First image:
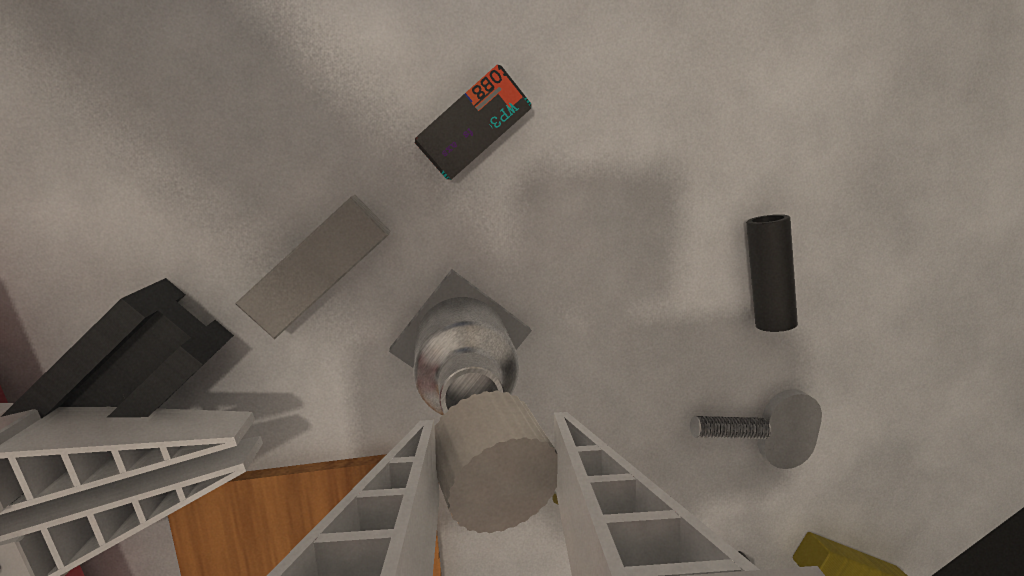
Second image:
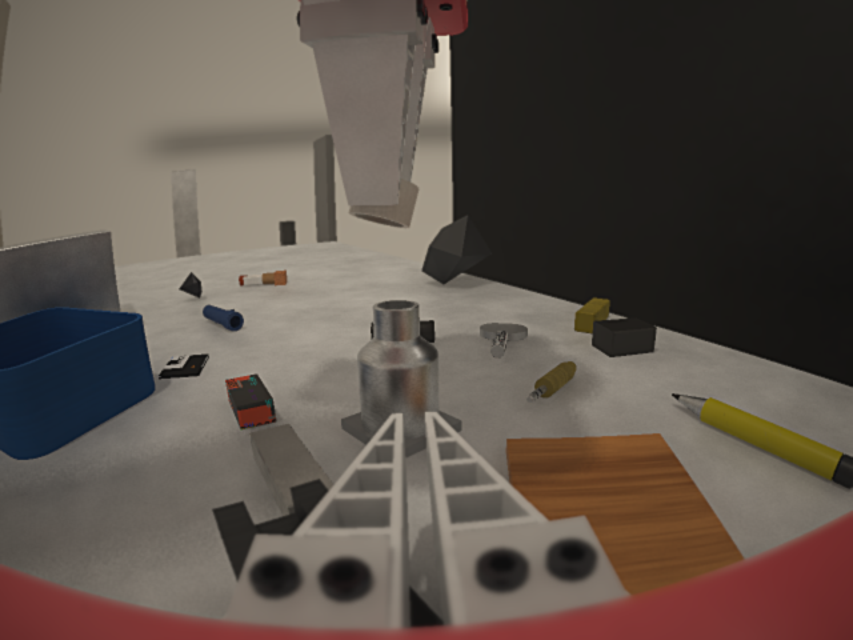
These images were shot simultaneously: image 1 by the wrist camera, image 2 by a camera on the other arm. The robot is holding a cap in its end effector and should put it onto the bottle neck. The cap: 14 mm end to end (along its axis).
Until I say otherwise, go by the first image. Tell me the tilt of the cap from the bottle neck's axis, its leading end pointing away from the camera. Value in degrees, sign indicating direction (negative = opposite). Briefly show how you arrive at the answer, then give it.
If it were straight, the cap would be seen about 28° from end-on
It's seen about 44° from end-on
Its back end leans 44 - 28 = 16° away from the camera, so its leading end points toward the camera
=> -16

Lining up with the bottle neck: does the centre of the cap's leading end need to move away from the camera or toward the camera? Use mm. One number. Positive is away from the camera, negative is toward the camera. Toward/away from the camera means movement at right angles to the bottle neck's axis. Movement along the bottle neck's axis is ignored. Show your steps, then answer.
The first image: leading end at [481, 436], bottle neck at [472, 398]
The second image: leading end at [378, 220], bottle neck at [395, 304]
Let g be the gap along the axis, d the offset away from the first image's camera, and s the offset to the right in the first image
s ≈ 0.4 mm
In the first image it looks 7.7 mm out along the axis: 0.41 g + 0.91 d = 7.7
In the second image it looks 28.9 mm out along the axis: 0.97 g - 0.01 d + 0.23 s = 28.9
Solving: g = 29.6 mm, d = -4.9 mm
=> 4.9

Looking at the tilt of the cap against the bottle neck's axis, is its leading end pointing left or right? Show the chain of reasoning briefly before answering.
Leading end at [481, 436]
10 mm back along its center line: [499, 471]
If it were straight, that would be at [487, 463]
The difference has a component of 10.4 px right
At about 5.56 px/mm, that's 10.4 / 5.56 = 1.9 mm
Its back end leans asin(1.9 / 10) = 11° that way, so its leading end points left
=> Left
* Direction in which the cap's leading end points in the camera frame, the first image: [-0.36, -0.42, 0.83]
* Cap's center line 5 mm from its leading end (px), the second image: [382, 206]
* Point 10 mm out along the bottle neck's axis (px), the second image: [394, 276]
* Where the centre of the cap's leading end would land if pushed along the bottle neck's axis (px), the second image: [382, 304]
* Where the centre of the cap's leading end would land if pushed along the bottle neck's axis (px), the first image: [470, 379]

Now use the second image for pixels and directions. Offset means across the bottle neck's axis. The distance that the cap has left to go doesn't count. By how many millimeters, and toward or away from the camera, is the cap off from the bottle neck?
0.8 mm away from the camera.
